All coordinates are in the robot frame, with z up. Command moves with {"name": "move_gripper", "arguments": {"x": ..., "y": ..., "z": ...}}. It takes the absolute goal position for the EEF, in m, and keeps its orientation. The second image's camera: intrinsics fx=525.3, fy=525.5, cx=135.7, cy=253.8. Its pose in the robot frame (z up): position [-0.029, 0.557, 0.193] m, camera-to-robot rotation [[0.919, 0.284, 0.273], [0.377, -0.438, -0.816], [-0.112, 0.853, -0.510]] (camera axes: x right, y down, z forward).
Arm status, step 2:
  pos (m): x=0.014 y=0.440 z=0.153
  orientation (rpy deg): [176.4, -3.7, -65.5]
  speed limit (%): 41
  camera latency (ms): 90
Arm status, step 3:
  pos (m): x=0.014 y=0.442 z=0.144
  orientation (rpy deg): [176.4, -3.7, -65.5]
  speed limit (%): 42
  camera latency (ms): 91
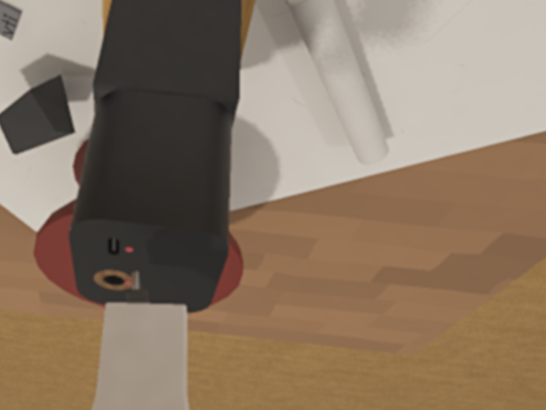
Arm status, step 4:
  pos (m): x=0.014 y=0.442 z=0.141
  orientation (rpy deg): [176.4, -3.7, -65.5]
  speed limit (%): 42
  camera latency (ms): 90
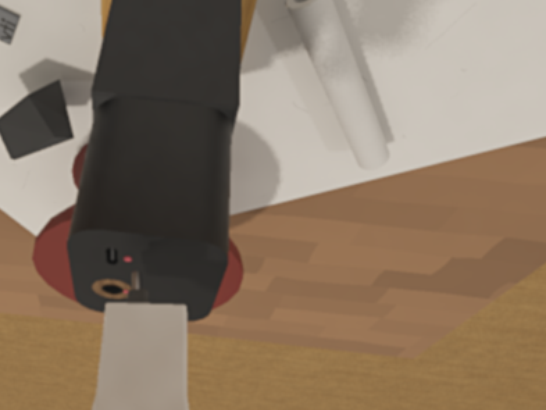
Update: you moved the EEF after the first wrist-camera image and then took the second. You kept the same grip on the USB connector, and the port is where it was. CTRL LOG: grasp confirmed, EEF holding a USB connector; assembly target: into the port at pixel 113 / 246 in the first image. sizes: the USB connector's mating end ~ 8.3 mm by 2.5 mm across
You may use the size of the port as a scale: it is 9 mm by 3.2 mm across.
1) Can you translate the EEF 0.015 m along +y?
{"name": "move_gripper", "arguments": {"x": 0.014, "y": 0.457, "z": 0.141}}
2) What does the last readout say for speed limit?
42%
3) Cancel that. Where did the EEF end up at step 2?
x=0.014 y=0.440 z=0.153
